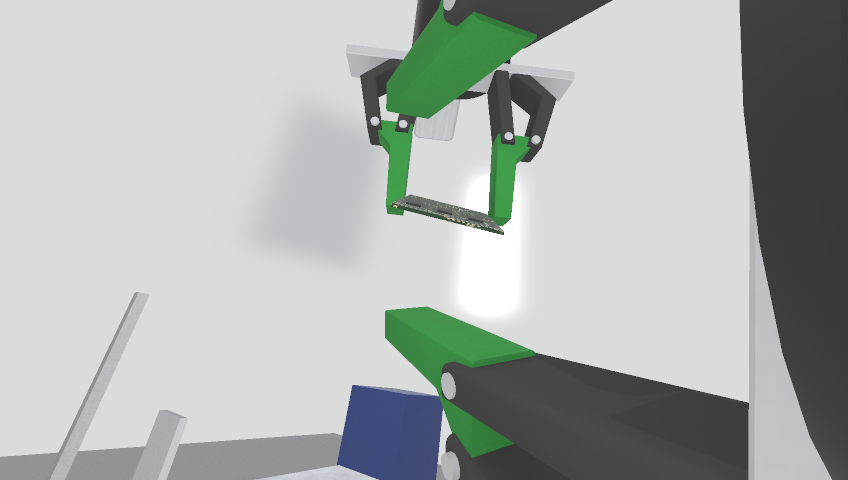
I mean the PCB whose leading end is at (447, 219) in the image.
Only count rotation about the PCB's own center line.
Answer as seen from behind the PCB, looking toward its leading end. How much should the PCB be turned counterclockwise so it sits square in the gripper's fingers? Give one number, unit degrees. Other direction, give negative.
-8
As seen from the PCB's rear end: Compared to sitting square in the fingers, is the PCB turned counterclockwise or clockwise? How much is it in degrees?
counterclockwise, 8 deg
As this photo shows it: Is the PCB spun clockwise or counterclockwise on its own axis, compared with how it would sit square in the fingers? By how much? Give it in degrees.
clockwise, 8 deg
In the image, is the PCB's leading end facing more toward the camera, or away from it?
toward
